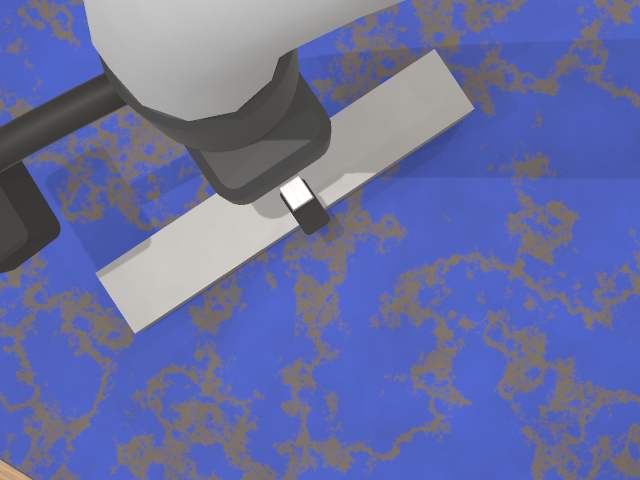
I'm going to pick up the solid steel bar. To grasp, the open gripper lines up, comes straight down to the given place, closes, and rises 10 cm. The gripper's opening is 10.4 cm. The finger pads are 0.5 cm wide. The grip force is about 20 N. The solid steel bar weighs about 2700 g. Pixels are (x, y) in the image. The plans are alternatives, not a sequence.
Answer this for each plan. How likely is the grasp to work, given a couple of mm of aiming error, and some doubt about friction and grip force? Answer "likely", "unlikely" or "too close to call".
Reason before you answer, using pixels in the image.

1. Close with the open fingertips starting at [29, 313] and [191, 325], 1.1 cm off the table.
Way in: clear.
The fingers overlap it by 1.9 cm from their tips.
They only catch its edge, so the first finger pushes it aside.
Answer: unlikely

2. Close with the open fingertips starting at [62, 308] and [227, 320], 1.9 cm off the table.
Way in: clear.
The fingers overlap it by 1.1 cm from their tips.
They meet a corner or a slope.
That's too steep for friction to hold.
Answer: unlikely
